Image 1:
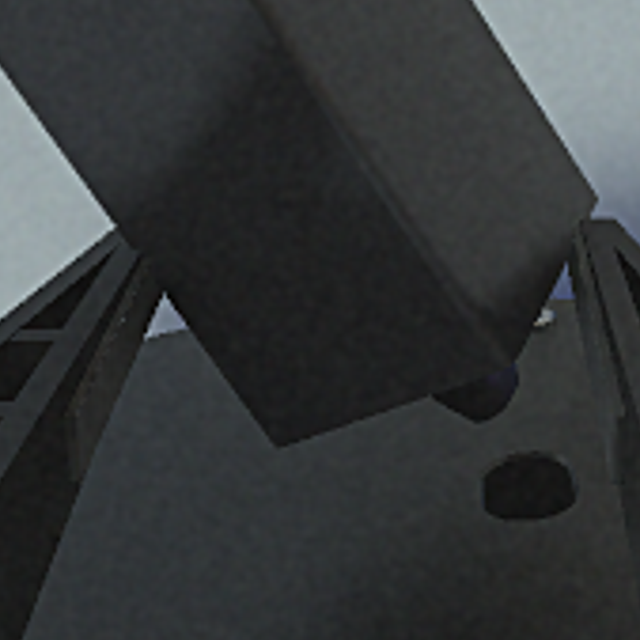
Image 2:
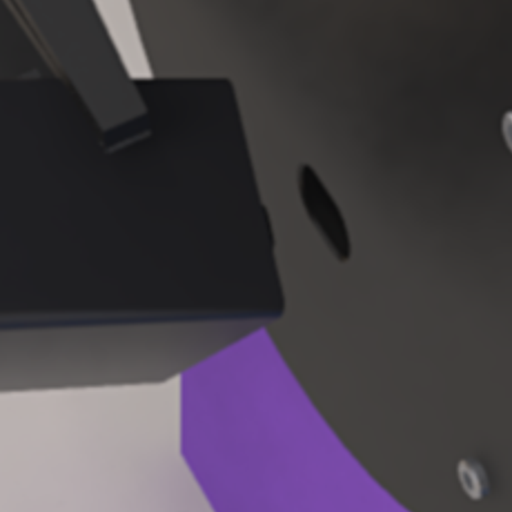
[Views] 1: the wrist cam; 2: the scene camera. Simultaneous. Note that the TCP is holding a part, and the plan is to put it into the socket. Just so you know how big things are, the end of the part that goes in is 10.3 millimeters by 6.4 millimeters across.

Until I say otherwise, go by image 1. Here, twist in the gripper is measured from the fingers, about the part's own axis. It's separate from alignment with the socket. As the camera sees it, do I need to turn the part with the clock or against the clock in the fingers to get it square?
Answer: against
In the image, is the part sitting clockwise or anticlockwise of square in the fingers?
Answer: clockwise
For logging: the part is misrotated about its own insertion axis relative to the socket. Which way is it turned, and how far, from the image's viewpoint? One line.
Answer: clockwise 26 degrees
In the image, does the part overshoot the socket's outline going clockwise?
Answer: Yes.
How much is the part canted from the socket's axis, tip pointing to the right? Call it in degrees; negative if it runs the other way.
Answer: 25
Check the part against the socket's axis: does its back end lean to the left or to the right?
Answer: Left
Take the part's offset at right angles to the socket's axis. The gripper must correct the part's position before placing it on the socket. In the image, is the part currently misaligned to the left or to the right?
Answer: To the left
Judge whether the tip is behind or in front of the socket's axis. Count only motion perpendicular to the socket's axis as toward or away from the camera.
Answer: Behind
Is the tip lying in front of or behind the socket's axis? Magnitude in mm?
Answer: Behind, 1 mm
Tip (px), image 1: [495, 399]
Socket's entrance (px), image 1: [528, 485]
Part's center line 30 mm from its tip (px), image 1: [304, 117]
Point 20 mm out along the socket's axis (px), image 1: [500, 270]
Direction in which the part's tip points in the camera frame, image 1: [0.53, 0.81, 0.24]
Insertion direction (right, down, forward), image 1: [0.13, 0.96, 0.26]
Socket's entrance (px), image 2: [323, 212]
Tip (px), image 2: [260, 231]
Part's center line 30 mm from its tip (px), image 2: [23, 238]
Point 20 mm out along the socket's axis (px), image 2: [155, 271]
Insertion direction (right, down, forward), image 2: [0.93, -0.31, 0.20]
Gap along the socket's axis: 8 mm
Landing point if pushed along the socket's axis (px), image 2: [327, 207]
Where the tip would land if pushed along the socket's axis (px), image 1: [506, 483]
